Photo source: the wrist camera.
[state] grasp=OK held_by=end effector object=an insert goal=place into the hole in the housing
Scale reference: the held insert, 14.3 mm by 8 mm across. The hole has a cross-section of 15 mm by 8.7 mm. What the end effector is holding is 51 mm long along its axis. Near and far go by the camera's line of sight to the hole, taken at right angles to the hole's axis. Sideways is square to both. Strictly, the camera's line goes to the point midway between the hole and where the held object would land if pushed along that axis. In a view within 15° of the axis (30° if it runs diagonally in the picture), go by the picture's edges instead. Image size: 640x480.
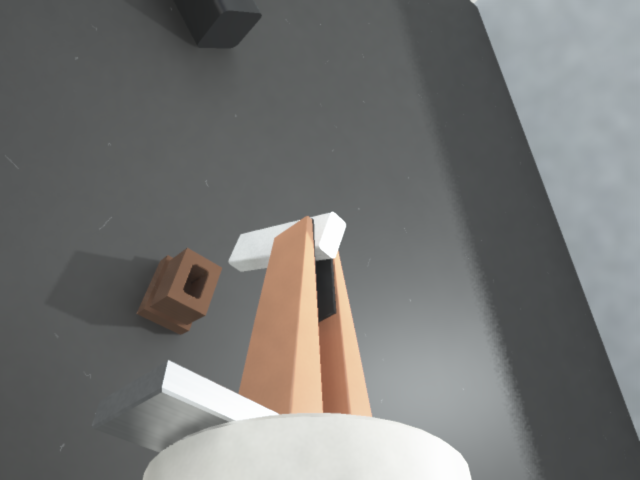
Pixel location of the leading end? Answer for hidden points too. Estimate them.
(241, 252)

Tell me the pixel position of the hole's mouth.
(196, 281)

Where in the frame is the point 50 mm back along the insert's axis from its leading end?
(329, 235)

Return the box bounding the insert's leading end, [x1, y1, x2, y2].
[227, 232, 255, 272]

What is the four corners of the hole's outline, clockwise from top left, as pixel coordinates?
(193, 262), (209, 271), (199, 299), (182, 290)

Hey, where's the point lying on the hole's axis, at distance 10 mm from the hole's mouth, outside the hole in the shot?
(207, 274)

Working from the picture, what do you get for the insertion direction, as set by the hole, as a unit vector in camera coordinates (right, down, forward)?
[-0.66, 0.37, 0.66]

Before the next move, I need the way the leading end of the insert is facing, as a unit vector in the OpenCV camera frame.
[-0.69, 0.14, 0.71]

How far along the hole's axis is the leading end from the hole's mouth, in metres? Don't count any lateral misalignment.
0.034 m

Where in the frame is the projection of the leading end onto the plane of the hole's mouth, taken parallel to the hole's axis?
(200, 278)

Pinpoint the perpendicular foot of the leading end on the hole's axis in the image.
(238, 255)

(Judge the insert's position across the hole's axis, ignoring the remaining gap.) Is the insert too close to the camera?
No.

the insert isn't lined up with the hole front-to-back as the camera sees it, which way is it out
back, away from the camera

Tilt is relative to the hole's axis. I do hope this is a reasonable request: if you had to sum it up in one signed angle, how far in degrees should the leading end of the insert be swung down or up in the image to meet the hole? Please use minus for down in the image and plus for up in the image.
-12.3°

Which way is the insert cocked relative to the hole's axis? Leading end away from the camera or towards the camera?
Away

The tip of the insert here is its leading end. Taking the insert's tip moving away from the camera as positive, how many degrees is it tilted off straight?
6.2°
